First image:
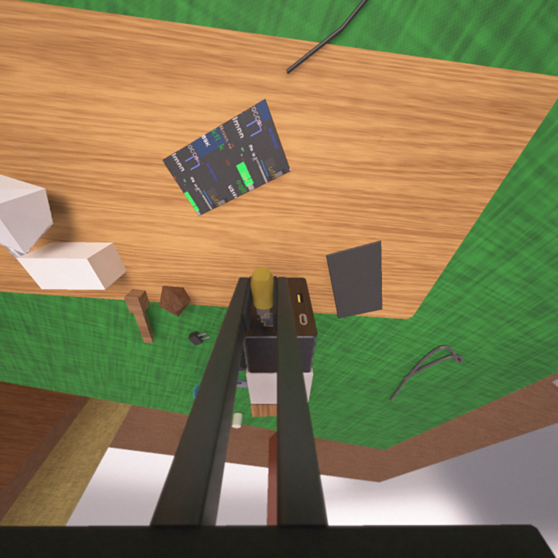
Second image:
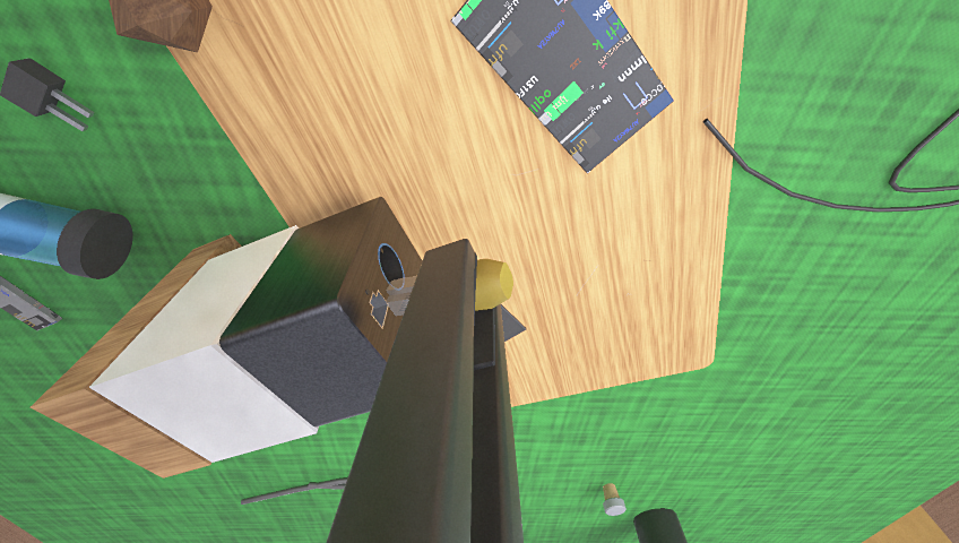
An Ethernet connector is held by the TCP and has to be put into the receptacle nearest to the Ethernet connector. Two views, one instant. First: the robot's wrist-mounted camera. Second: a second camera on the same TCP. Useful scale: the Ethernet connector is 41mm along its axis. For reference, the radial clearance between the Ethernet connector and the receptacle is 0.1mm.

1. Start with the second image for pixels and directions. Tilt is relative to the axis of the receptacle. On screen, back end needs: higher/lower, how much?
Higher, 8°
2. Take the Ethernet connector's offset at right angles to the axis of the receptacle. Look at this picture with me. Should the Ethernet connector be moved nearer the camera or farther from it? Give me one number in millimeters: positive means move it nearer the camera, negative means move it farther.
-2 mm
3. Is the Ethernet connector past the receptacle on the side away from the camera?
No
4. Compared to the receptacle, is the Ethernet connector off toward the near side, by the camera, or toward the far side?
Toward the near side, 2 mm.
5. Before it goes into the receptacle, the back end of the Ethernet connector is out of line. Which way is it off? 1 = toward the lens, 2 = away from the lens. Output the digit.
1
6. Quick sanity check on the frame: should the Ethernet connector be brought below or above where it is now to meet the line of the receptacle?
Below
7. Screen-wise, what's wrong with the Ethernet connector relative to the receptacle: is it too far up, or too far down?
It's too far up on the screen.
